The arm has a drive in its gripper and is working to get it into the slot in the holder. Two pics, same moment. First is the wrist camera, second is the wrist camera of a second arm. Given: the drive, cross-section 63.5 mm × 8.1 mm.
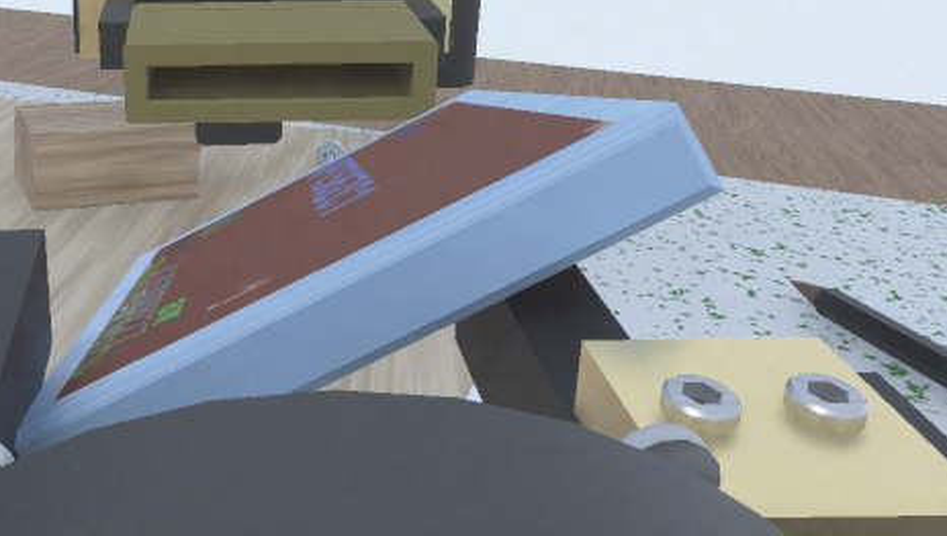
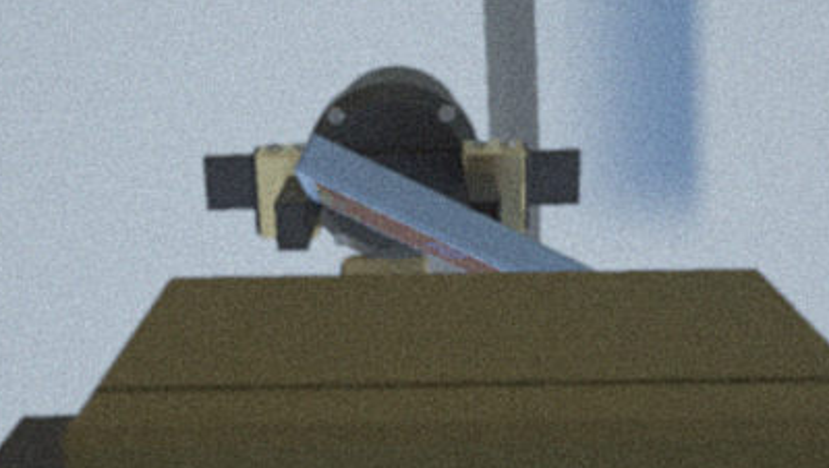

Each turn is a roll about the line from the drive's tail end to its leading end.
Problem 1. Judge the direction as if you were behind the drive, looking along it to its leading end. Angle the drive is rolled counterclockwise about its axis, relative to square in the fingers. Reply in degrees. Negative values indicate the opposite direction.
26.3
